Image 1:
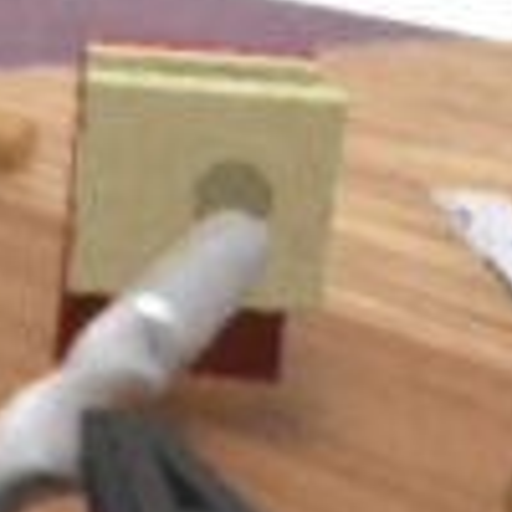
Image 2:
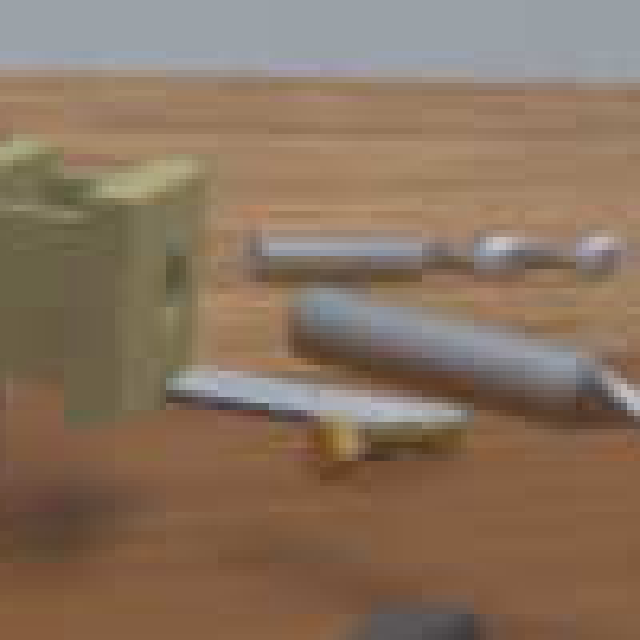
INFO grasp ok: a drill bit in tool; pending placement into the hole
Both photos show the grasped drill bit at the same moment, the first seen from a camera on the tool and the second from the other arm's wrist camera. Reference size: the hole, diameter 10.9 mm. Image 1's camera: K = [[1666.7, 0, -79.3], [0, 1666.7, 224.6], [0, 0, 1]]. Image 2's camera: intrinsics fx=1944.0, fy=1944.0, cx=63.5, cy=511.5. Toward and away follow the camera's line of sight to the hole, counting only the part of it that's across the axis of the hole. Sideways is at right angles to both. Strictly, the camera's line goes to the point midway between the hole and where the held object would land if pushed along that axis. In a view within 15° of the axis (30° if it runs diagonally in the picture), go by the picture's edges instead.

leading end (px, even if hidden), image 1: [232, 248]
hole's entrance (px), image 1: [231, 202]
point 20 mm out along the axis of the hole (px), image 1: [246, 241]
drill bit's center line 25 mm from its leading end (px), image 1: [181, 302]
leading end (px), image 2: [302, 320]
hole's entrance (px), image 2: [173, 289]
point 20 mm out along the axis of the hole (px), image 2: [314, 310]
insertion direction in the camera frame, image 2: [-0.94, -0.18, 0.31]
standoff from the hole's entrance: 19 mm
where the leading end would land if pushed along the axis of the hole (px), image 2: [169, 300]
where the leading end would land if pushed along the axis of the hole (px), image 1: [220, 210]
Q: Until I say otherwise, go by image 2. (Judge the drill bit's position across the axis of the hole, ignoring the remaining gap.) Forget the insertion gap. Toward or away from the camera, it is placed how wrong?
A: Too much toward the camera
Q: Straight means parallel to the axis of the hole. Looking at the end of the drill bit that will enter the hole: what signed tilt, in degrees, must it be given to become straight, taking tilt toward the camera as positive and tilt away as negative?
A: 18°
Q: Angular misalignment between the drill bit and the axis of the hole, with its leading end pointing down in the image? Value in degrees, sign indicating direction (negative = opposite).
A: -5
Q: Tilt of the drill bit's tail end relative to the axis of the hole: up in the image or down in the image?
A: down
